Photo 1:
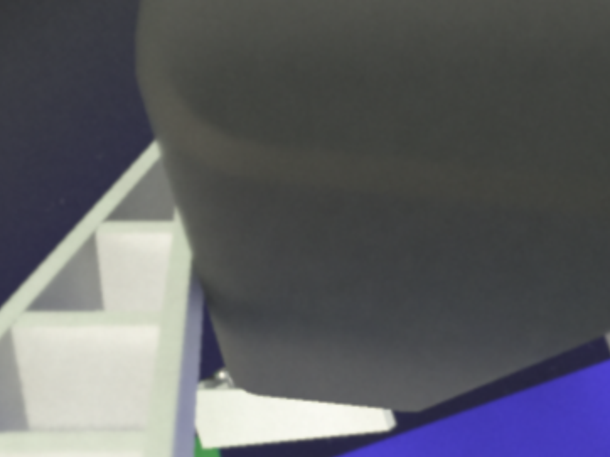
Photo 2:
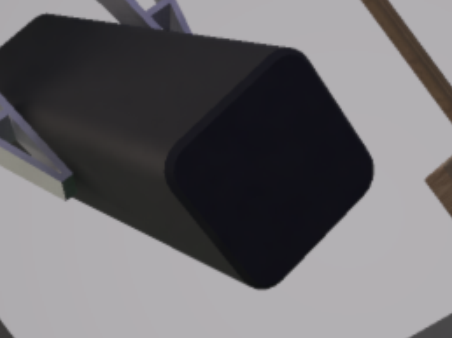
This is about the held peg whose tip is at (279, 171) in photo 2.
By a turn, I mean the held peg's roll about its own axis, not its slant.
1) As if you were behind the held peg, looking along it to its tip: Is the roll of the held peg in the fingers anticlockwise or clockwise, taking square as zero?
Clockwise
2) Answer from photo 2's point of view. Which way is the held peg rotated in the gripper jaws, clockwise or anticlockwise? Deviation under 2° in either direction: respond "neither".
Anticlockwise
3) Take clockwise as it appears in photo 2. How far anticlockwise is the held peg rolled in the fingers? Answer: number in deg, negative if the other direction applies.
6
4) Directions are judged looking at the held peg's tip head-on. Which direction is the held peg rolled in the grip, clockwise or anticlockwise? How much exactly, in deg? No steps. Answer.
Anticlockwise, 6°
